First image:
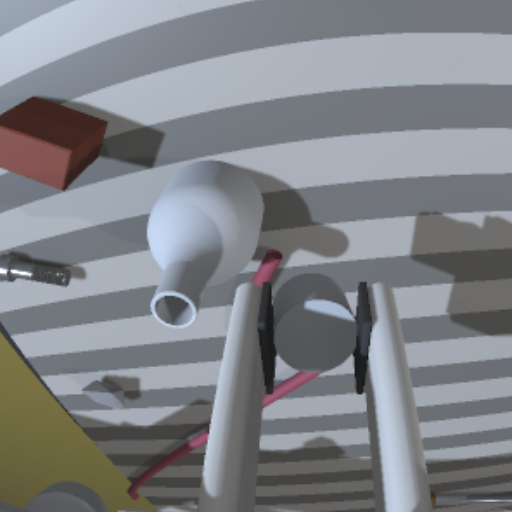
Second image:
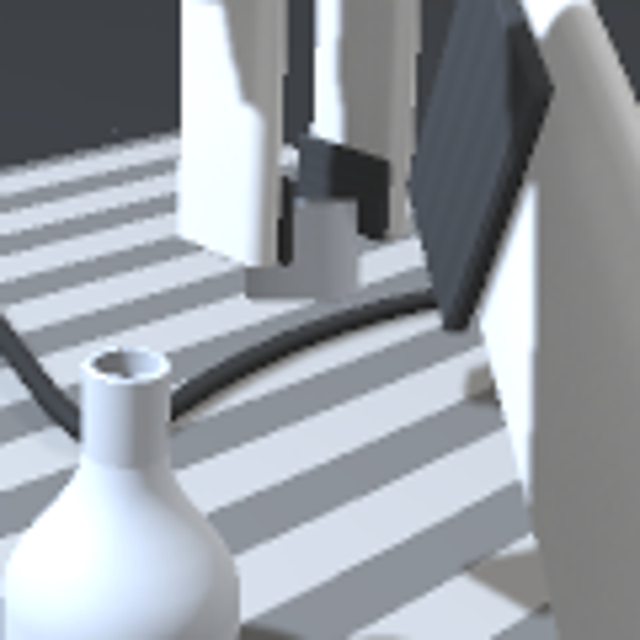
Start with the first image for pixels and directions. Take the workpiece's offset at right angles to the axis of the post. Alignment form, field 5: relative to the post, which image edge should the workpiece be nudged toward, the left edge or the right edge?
Left edge

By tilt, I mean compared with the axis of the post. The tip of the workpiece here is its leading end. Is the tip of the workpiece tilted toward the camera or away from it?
away

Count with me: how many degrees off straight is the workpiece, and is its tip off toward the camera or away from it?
15 degrees, away from the camera.

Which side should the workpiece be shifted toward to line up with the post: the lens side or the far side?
the far side

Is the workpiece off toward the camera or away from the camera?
toward the camera
